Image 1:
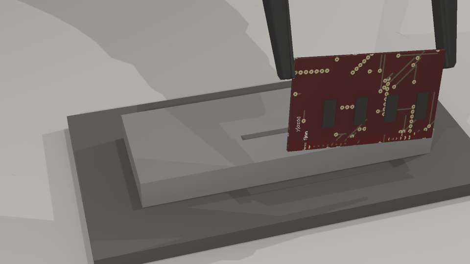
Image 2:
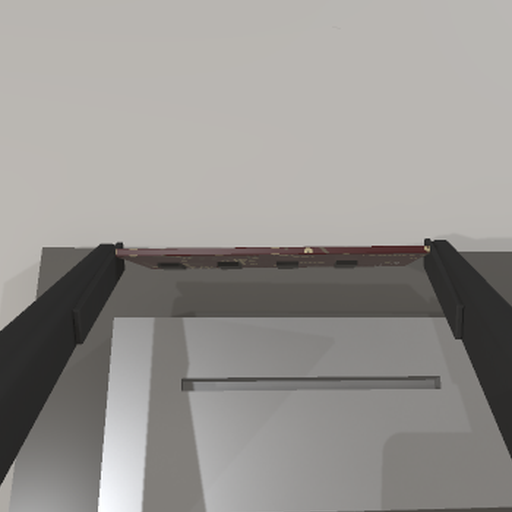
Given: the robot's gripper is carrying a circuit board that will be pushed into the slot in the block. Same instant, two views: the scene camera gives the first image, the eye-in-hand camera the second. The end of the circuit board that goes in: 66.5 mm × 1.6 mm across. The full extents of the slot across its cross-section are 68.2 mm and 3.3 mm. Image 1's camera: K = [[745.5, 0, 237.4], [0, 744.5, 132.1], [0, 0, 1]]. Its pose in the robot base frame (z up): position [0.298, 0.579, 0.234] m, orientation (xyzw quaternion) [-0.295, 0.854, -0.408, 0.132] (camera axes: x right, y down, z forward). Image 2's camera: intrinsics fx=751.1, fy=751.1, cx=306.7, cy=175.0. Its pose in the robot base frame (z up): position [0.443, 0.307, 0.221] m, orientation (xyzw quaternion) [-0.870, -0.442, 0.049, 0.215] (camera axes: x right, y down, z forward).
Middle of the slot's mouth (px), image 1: [313, 125]
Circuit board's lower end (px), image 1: [361, 144]
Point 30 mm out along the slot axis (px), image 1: [318, 71]
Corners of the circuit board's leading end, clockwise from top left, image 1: [289, 150], [427, 136], [429, 138], [290, 151]
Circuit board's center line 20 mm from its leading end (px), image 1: [366, 100]
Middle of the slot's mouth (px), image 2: [313, 383]
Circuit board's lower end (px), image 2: [278, 264]
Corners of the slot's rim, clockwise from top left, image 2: [181, 378], [440, 376], [441, 388], [181, 391]
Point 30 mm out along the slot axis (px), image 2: [328, 361]
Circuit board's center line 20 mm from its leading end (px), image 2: [276, 258]
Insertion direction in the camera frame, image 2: [-0.10, 0.42, 0.90]
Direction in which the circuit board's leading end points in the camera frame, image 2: [-0.01, 0.19, 0.98]
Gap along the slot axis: 10.3 mm
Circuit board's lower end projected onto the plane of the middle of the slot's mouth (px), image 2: [275, 276]
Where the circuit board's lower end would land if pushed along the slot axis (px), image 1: [358, 162]

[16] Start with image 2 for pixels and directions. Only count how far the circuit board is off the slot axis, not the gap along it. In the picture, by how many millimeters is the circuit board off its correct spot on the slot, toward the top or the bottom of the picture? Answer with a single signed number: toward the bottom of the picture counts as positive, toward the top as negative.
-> -28.8 mm

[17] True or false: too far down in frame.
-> False

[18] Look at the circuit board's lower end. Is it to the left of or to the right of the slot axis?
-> Left

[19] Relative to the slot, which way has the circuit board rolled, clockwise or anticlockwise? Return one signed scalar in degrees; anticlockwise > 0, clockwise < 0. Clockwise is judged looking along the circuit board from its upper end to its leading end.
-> 0

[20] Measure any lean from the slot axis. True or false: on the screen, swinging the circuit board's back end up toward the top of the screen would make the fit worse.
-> False

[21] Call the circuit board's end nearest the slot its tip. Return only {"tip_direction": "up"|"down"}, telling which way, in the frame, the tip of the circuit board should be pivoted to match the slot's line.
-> {"tip_direction": "down"}

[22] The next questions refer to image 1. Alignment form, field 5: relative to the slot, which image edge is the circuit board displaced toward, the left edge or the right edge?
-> Right edge

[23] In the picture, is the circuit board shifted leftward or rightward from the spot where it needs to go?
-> It's shifted rightward.
